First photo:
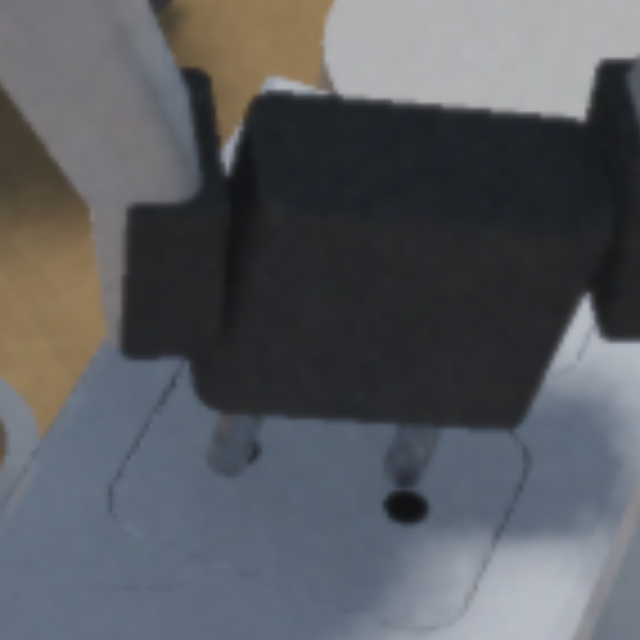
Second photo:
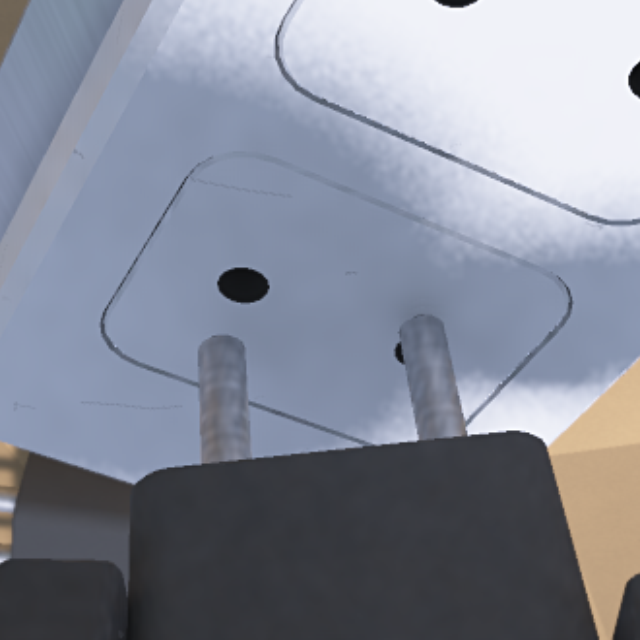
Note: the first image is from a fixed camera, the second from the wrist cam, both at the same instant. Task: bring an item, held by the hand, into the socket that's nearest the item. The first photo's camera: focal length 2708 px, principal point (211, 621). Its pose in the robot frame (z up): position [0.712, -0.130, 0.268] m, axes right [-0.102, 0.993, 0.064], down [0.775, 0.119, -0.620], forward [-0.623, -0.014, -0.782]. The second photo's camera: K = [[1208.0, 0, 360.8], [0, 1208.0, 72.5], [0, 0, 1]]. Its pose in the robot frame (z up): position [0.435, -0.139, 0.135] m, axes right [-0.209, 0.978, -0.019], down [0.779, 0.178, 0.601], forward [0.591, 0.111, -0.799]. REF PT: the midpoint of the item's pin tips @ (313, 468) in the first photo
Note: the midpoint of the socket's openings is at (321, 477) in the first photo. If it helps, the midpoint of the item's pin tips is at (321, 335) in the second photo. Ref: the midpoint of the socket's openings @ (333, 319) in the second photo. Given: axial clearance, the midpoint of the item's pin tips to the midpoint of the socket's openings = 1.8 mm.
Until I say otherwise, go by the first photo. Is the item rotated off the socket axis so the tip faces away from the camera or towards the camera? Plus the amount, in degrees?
away, 2 deg

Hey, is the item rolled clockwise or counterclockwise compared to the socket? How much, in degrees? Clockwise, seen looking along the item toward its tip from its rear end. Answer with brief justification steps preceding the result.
Across its tip, its midline runs from (205, 462) to (420, 474)
Matched to the socket, that would run from (213, 421) to (414, 515)
So it's rolled about 28° counterclockwise
=> counterclockwise, 28 deg

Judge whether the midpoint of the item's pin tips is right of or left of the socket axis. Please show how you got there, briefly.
Tip at (313, 468), socket at (321, 477)
Gap along the axis ≈ 1.8 mm
Pushed straight in, it lands at (312, 479)
Its miss has a component of 8.8 px left
Scale that way ≈ 9.55 px/mm
Offset = 8.8 / 9.55 = 0.9 mm
=> left

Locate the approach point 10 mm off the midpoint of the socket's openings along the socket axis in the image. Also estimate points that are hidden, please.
(330, 413)

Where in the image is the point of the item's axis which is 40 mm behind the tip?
(418, 204)

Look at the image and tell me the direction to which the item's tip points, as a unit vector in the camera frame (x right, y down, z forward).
[-0.21, 0.57, 0.80]

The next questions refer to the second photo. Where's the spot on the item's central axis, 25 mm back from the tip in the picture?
(353, 591)

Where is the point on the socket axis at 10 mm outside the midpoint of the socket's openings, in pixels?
(328, 405)

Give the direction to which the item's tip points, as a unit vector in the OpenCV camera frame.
[-0.12, -0.65, 0.75]

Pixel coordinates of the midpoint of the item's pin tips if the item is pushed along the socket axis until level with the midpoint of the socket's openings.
(322, 321)
